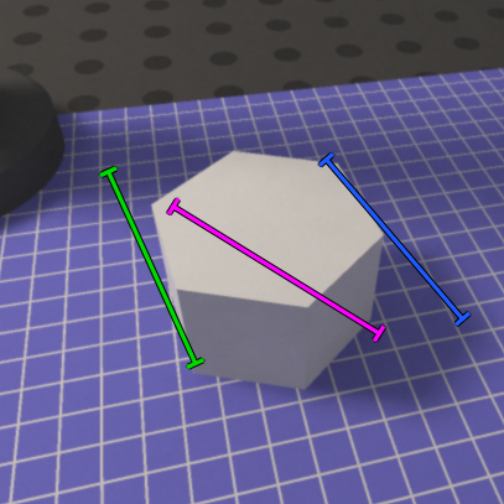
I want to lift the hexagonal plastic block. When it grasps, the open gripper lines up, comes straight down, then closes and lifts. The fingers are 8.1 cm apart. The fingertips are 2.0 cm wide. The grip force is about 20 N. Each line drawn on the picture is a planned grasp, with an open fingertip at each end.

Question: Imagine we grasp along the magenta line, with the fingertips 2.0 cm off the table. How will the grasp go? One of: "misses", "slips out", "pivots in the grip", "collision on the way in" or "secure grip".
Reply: secure grip
